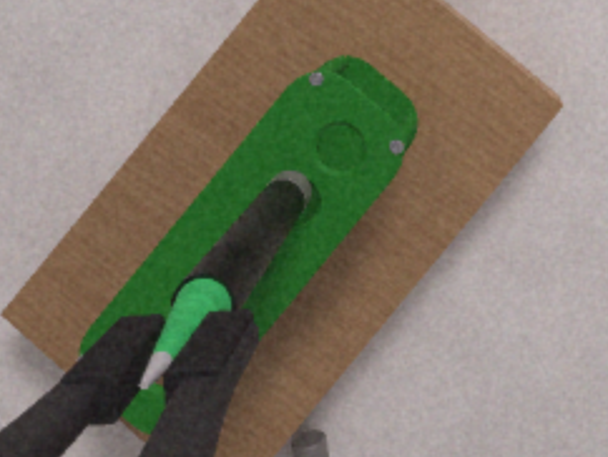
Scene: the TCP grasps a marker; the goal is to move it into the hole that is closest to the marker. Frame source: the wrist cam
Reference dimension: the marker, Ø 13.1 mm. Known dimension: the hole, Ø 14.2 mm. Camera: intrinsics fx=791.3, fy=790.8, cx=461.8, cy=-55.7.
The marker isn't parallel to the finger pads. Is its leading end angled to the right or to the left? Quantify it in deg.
0°
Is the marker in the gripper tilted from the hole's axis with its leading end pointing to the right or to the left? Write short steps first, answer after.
Leading end at (290, 191)
50 mm back along its center line: (246, 249)
If it were straight, that would be at (235, 250)
The difference has a component of 10.8 px to the right
At about 4.09 px/mm, that's 10.8 / 4.09 = 2.6 mm
Its rear end leans asin(2.6 / 50) = 3° that way, so its leading end points to the left
Answer: Left
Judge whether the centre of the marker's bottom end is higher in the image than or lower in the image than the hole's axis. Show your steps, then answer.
Leading end at (290, 191), hole at (294, 203)
Gap along the axis ≈ 0.8 mm
Pushed straight in, it lands at (291, 190)
Its miss has a component of 12.9 px toward the top of the picture
Scale that way ≈ 3.3 px/mm
Offset = 12.9 / 3.3 = 3.9 mm
Answer: Higher
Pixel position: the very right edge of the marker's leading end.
(308, 191)
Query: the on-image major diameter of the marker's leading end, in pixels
37 px
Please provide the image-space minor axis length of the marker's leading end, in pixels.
36 px
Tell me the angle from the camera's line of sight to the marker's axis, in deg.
19°
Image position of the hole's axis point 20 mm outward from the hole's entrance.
(275, 224)
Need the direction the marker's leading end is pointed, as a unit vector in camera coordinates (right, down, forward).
[-0.01, 0.03, 1.00]
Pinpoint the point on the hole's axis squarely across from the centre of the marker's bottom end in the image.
(293, 204)
